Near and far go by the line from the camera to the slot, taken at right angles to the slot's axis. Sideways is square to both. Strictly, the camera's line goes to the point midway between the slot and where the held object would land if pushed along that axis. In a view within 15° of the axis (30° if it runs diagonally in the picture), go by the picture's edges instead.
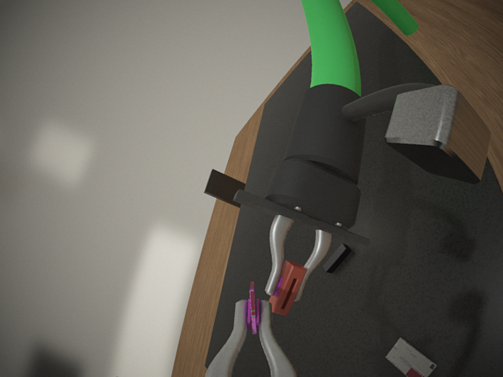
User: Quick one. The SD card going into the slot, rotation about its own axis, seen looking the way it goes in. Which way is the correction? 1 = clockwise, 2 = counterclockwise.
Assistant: 1
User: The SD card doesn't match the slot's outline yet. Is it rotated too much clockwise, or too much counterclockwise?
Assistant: It's rotated too much counterclockwise.
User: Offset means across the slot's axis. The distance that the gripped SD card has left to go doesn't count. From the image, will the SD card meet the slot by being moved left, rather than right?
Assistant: No
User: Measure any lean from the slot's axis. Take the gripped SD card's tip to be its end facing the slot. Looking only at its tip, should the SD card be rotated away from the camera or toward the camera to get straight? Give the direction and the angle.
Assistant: Toward the camera, 15°
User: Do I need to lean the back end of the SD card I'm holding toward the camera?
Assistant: No.
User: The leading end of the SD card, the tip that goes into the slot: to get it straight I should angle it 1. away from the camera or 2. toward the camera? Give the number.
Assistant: 2
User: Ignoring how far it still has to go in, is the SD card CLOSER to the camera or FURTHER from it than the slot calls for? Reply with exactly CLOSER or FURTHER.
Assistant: CLOSER
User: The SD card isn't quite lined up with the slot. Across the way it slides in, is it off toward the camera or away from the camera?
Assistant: toward
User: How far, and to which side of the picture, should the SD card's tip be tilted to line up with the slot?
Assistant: 2° to the left
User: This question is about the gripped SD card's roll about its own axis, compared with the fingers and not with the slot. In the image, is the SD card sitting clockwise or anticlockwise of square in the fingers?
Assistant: anticlockwise
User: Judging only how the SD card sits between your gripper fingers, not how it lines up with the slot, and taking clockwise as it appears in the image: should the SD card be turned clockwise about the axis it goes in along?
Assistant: Yes
